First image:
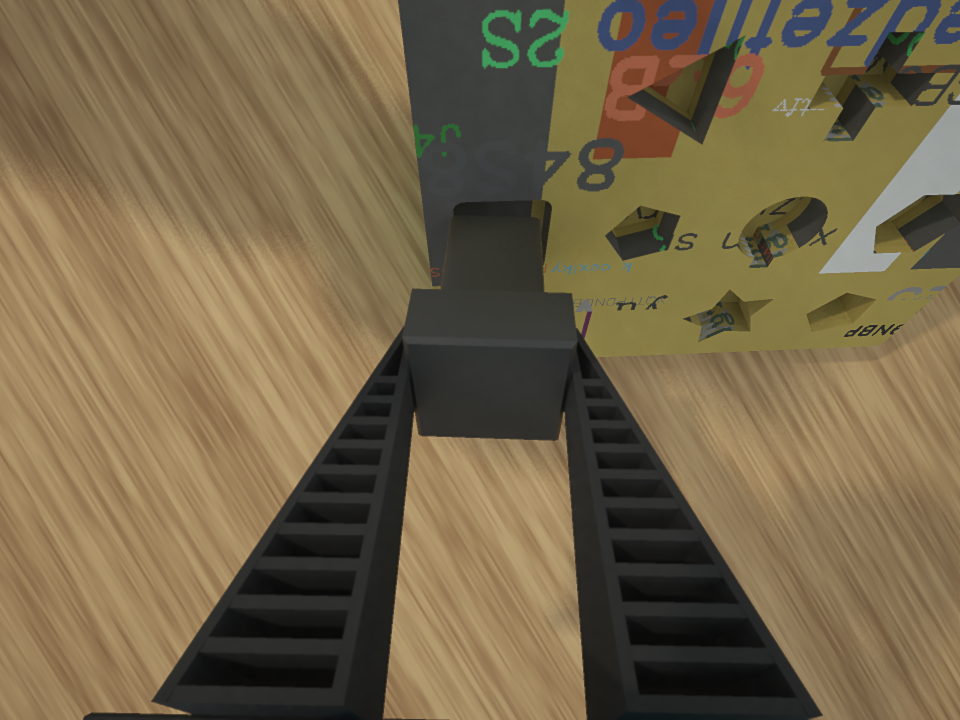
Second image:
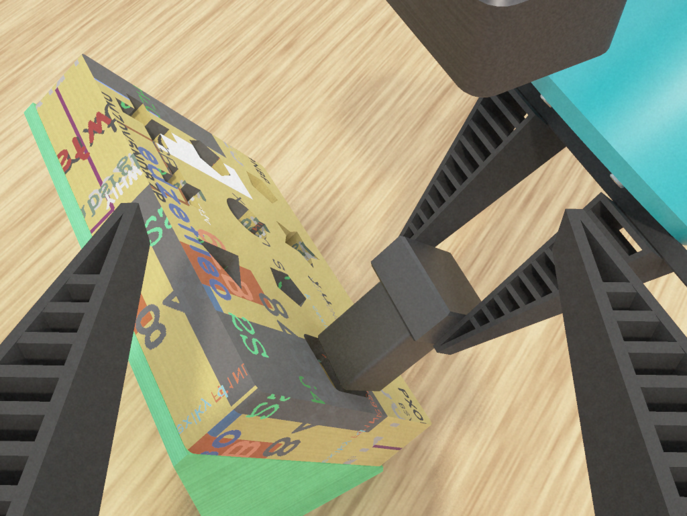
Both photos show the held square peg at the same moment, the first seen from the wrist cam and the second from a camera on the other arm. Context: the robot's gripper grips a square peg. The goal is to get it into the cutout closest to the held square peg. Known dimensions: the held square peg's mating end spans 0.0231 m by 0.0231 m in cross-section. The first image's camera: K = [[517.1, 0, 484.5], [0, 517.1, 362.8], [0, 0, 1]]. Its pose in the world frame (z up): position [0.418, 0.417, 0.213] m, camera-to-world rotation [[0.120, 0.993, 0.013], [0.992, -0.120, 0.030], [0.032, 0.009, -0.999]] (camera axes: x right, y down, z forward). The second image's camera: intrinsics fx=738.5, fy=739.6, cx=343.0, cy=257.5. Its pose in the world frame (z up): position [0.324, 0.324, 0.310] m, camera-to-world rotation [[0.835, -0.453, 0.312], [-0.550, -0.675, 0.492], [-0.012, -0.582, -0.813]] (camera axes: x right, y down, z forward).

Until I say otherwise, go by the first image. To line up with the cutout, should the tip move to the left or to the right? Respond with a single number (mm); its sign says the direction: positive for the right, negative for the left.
2.1
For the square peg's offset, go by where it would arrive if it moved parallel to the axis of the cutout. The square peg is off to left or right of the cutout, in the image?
Left
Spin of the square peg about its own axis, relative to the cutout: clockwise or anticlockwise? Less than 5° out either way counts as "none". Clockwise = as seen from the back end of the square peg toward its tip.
none
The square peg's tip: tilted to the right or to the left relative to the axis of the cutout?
right
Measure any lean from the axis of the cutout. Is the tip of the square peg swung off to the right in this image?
Yes.
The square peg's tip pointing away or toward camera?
away
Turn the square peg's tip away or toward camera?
toward
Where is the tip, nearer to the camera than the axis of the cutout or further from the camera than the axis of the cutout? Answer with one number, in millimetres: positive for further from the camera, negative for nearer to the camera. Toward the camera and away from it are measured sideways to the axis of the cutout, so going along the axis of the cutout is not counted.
1.0
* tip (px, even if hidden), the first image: x=494, y=252
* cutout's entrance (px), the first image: x=501, y=239
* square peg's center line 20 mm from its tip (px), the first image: x=492, y=301
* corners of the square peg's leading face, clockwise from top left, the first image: x=452, y=215, x=539, y=217, x=532, y=285, x=455, y=283
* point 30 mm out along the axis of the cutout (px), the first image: x=509, y=326
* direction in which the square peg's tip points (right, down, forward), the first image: [0.04, -0.74, 0.67]
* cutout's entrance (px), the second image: x=336, y=365
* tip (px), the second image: x=348, y=364
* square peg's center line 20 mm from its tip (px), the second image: x=387, y=331
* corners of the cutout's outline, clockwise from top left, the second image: x=301, y=332, x=337, y=344, x=370, y=398, x=335, y=390
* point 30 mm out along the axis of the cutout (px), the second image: x=398, y=312
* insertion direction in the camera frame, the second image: [-0.72, 0.65, 0.23]
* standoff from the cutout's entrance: 3.9 mm
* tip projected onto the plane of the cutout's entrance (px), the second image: x=340, y=370
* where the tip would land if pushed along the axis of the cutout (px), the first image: x=493, y=242
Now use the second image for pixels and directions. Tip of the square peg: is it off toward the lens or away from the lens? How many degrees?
Away from the lens, 10°
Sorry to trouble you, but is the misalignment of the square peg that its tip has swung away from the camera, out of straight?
Yes
